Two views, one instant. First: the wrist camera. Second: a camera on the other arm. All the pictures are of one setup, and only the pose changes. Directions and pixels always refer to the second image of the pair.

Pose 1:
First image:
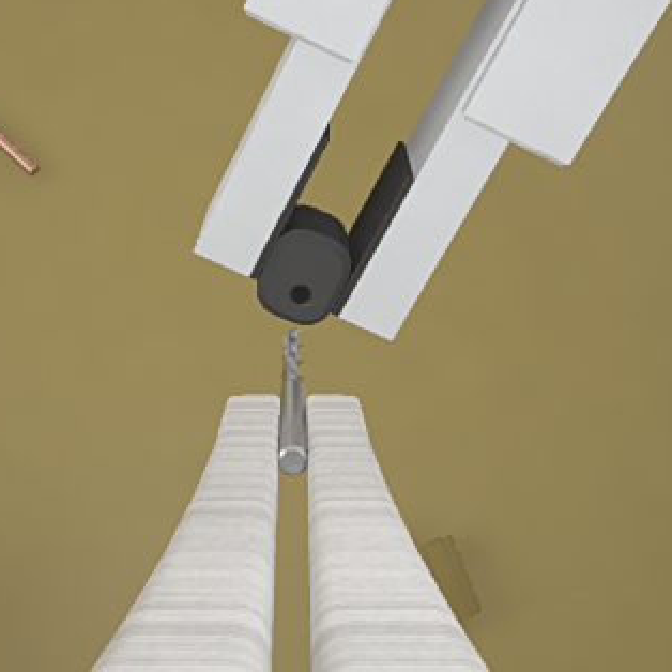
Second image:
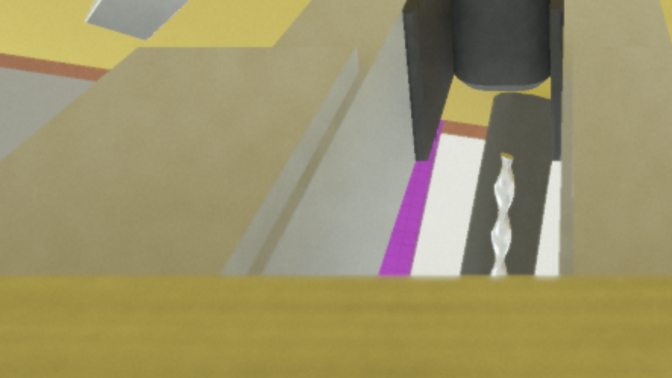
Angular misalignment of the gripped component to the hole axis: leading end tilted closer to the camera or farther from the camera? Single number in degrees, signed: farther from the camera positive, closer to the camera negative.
10
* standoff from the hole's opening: 17.5 mm

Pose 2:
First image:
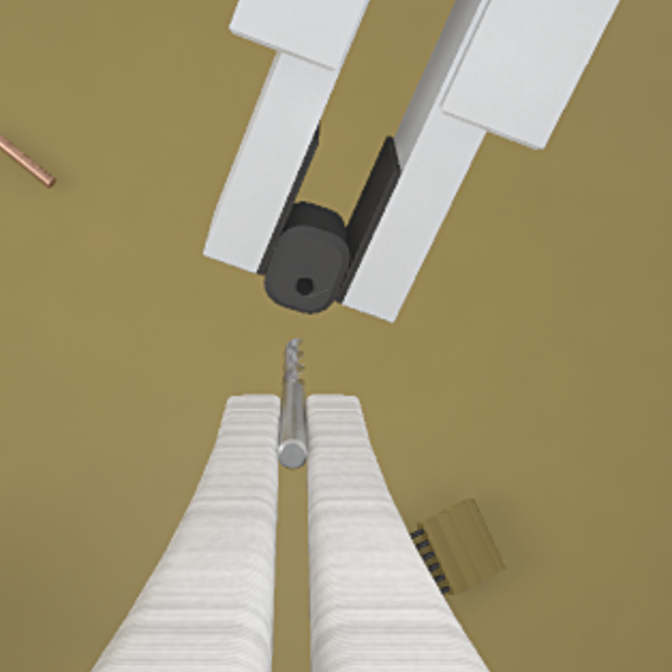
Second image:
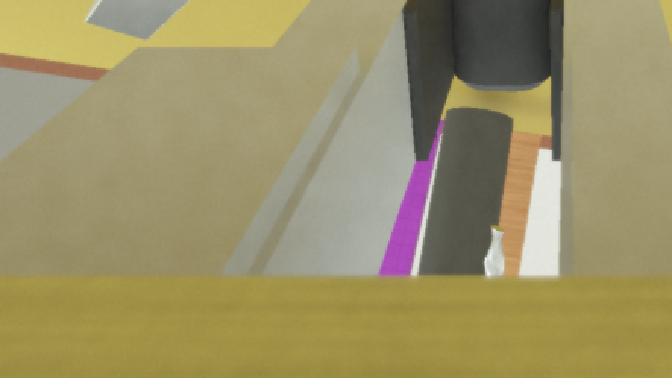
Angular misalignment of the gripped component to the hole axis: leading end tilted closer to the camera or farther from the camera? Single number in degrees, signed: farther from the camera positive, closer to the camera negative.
13
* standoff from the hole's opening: 30.7 mm

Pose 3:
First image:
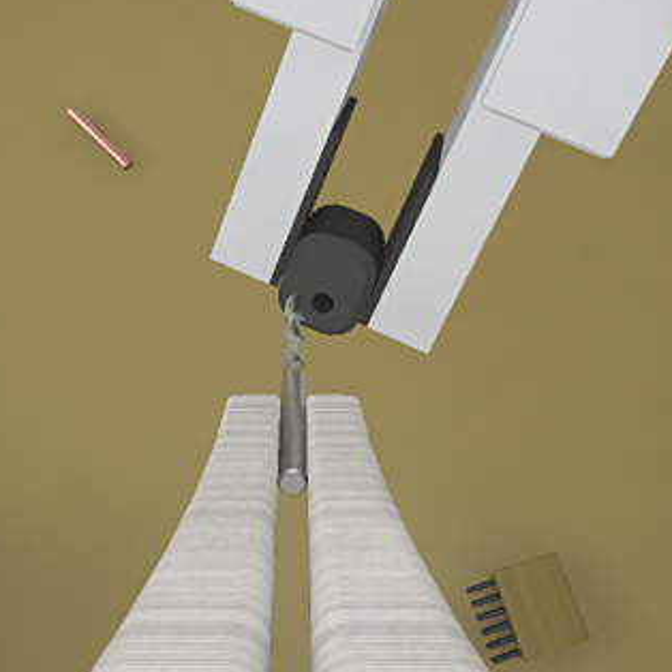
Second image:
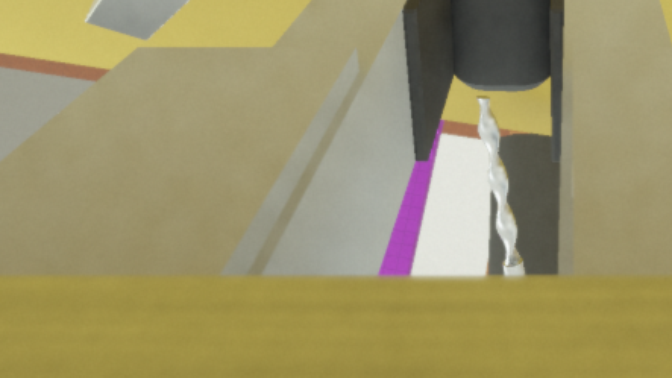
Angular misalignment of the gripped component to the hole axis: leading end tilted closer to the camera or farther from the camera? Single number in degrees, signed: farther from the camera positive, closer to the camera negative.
8
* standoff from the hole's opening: 5.5 mm
